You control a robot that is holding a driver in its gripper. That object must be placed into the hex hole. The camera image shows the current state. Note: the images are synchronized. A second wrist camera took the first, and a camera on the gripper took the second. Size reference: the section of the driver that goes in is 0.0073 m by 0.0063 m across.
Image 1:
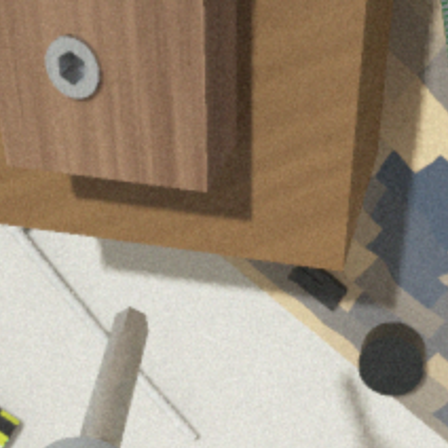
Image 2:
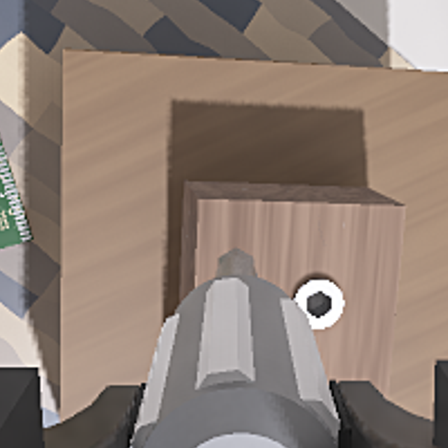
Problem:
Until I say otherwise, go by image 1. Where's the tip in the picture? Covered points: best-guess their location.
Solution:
(132, 321)
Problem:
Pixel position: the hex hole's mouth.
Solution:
(72, 68)
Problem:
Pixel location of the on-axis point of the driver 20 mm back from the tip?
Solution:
(118, 375)
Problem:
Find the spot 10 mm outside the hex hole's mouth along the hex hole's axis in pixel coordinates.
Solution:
(57, 81)
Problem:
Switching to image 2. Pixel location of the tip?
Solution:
(236, 266)
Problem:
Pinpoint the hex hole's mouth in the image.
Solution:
(318, 304)
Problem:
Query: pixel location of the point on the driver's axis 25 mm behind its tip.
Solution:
(236, 296)
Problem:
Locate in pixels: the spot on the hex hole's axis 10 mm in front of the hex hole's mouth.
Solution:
(327, 314)
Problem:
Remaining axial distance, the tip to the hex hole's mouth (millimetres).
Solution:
70.1 mm
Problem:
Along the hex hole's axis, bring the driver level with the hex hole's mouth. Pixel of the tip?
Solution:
(193, 208)
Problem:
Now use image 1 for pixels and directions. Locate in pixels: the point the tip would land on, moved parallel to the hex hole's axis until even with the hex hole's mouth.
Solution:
(210, 188)
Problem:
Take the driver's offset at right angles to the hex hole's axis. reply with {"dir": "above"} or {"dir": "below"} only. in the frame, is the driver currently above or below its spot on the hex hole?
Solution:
{"dir": "below"}
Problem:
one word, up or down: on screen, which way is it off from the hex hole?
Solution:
down
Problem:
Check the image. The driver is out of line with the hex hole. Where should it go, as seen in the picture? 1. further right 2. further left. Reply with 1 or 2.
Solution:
2
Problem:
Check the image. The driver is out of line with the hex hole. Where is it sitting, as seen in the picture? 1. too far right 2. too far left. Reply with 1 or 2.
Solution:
1
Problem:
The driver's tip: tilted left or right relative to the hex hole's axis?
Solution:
Left
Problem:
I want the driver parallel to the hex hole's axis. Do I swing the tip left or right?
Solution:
Right
